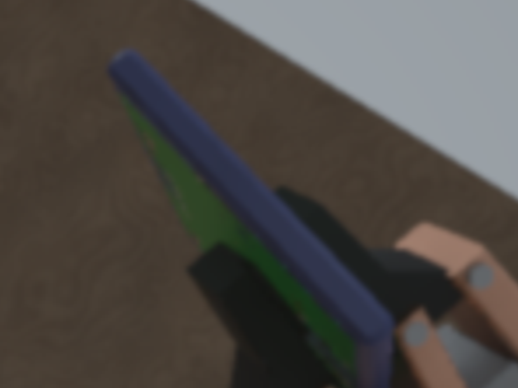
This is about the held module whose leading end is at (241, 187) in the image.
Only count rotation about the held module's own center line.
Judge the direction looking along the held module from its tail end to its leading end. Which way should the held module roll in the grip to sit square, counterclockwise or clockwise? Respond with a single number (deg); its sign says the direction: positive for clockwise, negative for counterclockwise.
2
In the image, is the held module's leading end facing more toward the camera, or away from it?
Toward
